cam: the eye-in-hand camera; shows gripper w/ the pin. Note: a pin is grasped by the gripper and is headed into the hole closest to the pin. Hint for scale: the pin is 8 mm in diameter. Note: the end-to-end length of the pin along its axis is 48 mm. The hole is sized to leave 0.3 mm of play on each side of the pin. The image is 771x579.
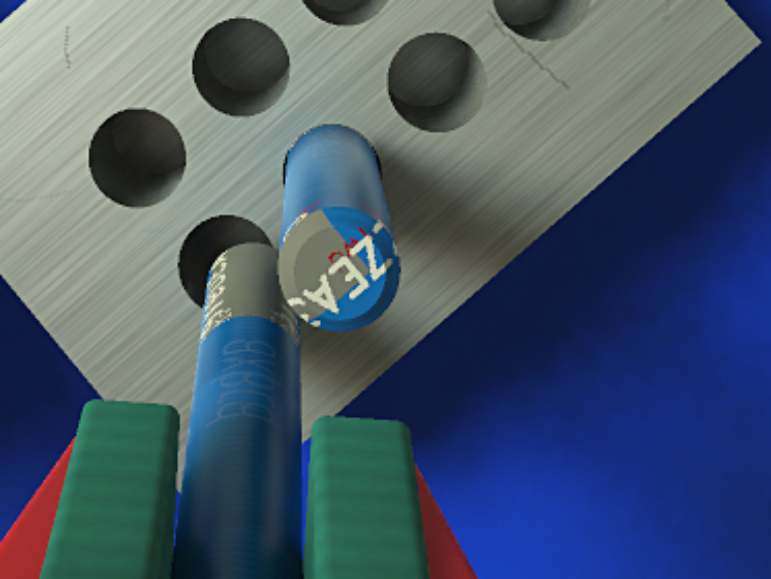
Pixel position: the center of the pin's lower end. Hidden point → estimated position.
(253,281)
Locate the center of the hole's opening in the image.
(227,265)
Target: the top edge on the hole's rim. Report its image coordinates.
(227,215)
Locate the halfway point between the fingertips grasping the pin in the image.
(238,556)
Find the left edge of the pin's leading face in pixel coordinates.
(219,281)
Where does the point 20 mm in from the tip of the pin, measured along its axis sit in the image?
(246,409)
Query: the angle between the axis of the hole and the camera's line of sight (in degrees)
15
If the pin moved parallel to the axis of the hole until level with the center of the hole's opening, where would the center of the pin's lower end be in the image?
(254,279)
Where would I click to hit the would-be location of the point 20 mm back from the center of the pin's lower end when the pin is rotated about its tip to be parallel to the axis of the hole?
(243,355)
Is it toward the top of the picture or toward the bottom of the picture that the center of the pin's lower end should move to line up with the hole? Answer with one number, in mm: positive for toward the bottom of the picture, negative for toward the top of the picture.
-1.2
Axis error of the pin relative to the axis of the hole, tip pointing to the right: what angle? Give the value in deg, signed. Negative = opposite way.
-1
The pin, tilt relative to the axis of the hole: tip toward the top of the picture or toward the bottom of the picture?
Up
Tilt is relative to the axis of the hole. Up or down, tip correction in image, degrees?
Down 11°
